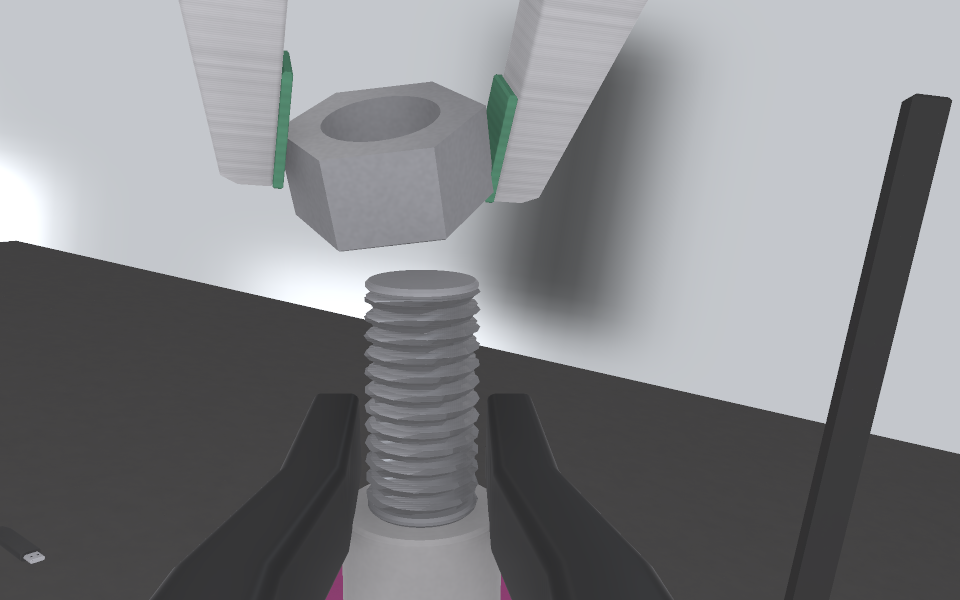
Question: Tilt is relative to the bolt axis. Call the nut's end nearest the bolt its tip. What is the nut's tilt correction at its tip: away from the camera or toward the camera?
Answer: The tip needs 20° toward the camera.

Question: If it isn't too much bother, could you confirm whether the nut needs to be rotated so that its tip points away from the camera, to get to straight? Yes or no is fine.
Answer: No

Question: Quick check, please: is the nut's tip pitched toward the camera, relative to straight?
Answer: No

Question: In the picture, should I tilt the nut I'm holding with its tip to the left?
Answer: Yes

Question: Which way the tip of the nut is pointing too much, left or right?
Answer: It points too much to the right.

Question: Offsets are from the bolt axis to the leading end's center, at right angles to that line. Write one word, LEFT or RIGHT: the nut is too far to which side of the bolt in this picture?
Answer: LEFT

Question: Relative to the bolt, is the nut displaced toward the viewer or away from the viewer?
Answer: Away from the viewer
